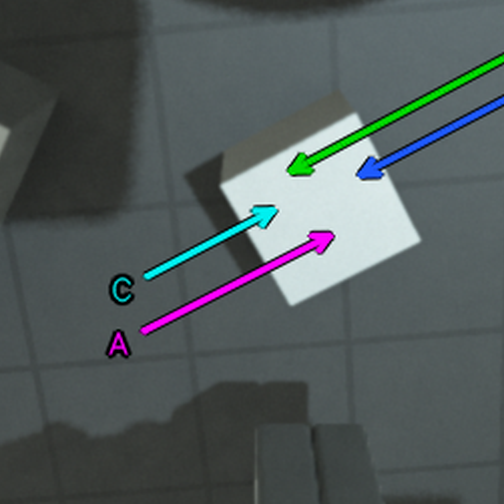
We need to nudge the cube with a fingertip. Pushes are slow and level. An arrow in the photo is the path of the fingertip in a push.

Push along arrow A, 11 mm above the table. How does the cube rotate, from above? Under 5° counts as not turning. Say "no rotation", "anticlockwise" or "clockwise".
anticlockwise
